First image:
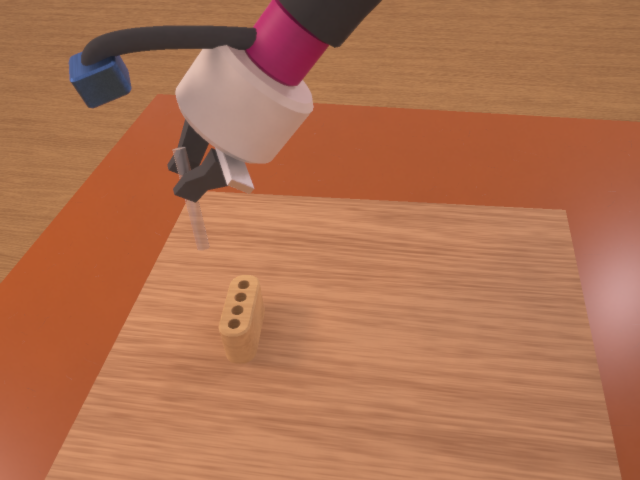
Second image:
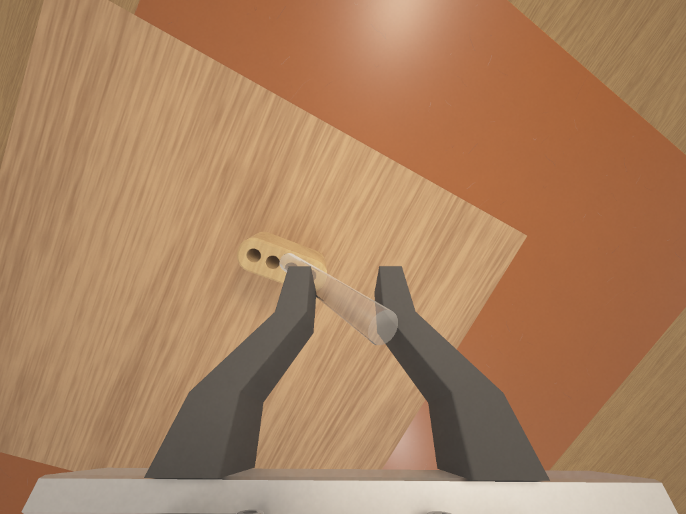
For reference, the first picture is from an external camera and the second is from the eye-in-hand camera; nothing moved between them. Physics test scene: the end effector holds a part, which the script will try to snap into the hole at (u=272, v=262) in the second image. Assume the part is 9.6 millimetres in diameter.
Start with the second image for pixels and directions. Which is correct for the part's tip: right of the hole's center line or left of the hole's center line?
Right
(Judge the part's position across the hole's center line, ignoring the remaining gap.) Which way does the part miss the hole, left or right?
right
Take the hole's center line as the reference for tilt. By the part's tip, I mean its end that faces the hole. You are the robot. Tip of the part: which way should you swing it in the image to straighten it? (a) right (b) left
a
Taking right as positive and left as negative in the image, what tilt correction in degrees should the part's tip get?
24°
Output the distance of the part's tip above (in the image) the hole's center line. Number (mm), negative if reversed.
14
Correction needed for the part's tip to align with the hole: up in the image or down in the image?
Down
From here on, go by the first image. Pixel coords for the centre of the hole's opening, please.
(237, 309)
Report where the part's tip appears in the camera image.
(203, 248)
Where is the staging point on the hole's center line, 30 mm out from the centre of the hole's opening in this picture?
(231, 284)
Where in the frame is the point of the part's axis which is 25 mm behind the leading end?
(196, 217)
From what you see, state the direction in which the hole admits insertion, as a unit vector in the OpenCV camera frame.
[0.07, 0.74, 0.67]
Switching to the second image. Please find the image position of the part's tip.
(288, 261)
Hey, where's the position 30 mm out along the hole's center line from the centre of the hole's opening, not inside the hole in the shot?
(264, 273)
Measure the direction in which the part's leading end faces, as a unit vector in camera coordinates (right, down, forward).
[-0.49, -0.20, 0.85]
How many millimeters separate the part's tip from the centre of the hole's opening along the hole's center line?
57 mm
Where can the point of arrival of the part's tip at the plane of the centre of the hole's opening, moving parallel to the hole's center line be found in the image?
(297, 243)
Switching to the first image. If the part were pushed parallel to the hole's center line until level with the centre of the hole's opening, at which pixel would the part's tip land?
(216, 298)
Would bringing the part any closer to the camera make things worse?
No
